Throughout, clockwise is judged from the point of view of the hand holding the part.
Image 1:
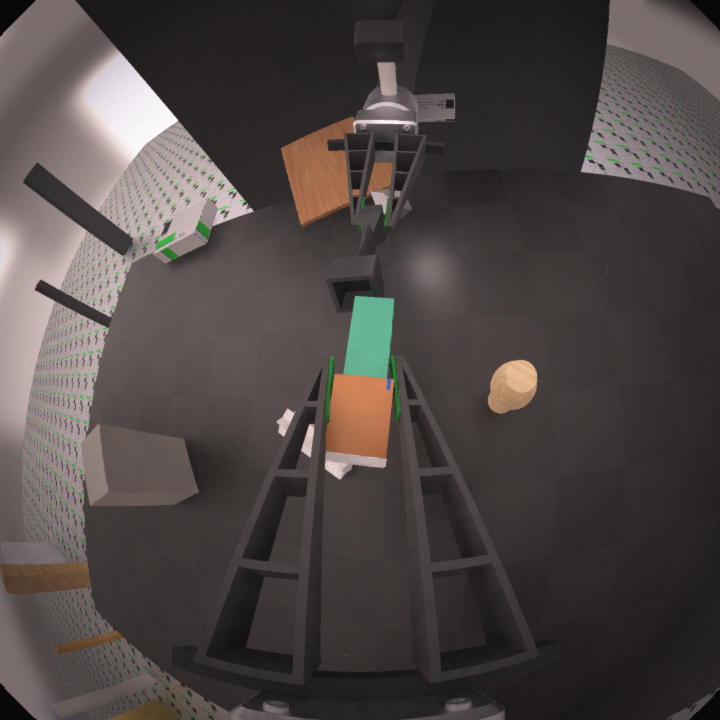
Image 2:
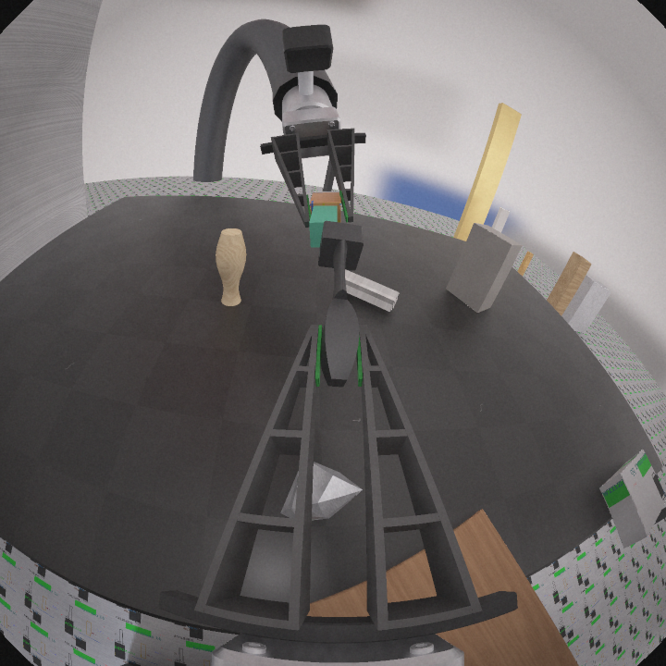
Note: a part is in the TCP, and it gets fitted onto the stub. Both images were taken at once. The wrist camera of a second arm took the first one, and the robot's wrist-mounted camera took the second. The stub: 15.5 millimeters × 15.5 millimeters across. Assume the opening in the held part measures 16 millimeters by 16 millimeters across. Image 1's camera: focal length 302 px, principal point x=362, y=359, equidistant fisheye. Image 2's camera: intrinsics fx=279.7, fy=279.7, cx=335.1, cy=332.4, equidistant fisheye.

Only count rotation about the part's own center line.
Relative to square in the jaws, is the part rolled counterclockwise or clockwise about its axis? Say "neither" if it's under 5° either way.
clockwise
